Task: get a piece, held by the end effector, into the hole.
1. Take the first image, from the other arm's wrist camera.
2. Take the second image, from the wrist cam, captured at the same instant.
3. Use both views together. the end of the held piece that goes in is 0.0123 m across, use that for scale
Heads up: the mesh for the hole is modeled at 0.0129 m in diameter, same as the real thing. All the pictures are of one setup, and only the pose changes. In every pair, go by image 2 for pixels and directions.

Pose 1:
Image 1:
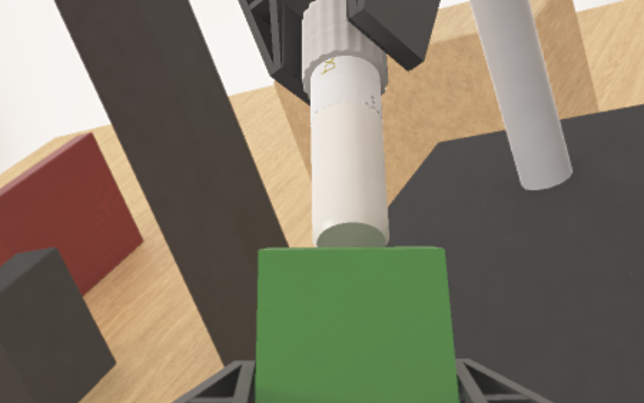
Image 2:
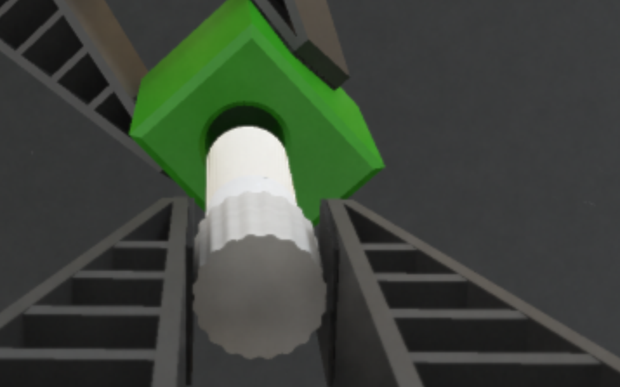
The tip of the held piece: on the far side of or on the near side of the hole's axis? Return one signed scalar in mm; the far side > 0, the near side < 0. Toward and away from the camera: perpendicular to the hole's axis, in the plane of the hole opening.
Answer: 0
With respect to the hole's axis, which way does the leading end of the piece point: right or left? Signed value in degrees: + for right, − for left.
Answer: 0.0
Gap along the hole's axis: 10 mm

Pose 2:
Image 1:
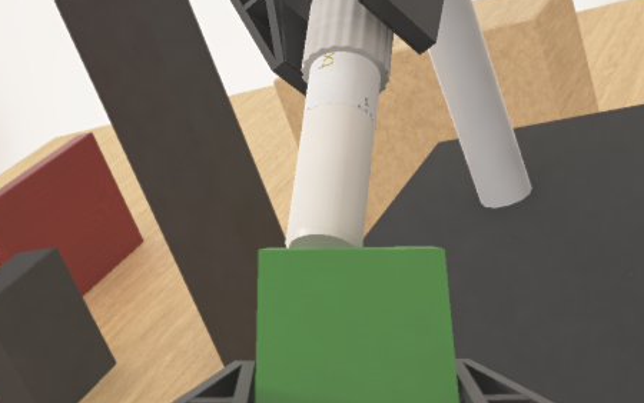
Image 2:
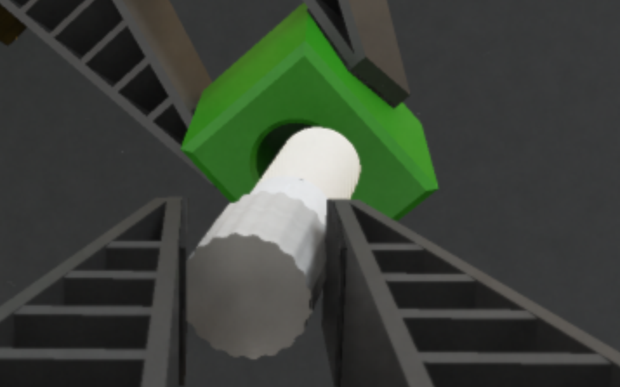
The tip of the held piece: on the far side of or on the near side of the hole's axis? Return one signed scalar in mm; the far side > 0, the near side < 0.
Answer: -3
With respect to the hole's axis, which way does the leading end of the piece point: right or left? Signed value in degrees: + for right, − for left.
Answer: +9.4
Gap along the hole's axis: 8 mm

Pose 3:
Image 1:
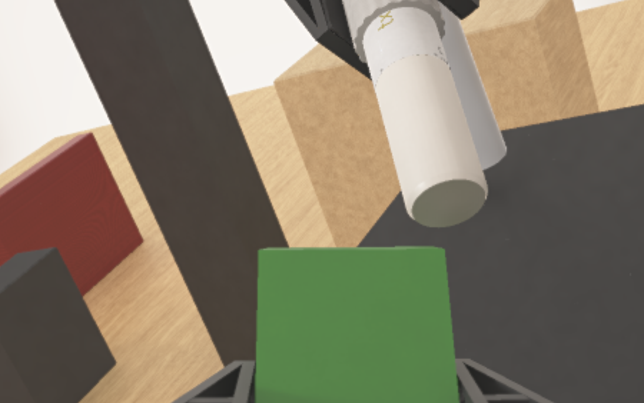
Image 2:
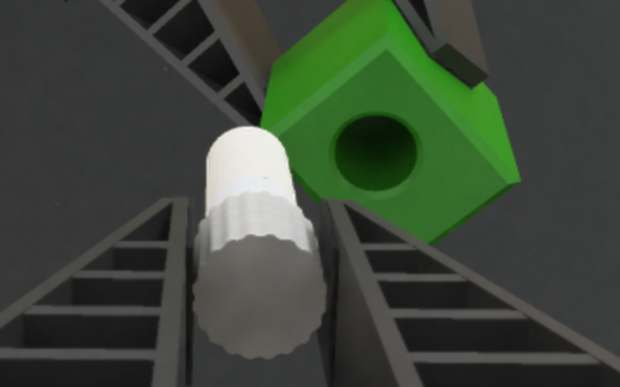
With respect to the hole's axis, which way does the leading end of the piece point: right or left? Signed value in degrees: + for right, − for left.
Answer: -6.1
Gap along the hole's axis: 7 mm

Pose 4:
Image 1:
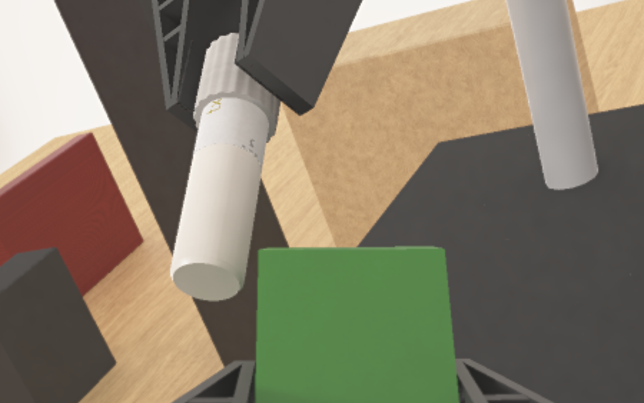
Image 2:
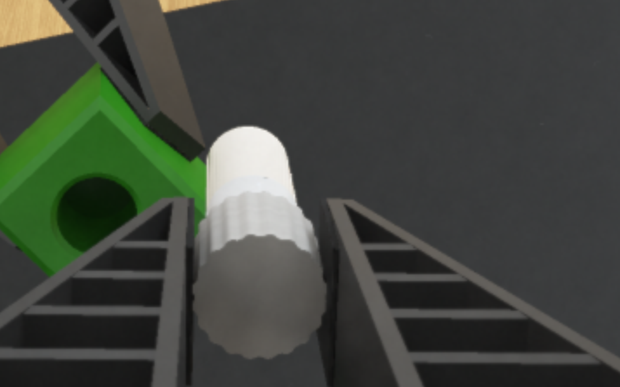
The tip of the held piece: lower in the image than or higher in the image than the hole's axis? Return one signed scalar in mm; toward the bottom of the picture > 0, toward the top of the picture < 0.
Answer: -10
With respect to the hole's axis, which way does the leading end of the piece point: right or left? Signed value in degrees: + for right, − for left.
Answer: +4.5
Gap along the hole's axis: 8 mm
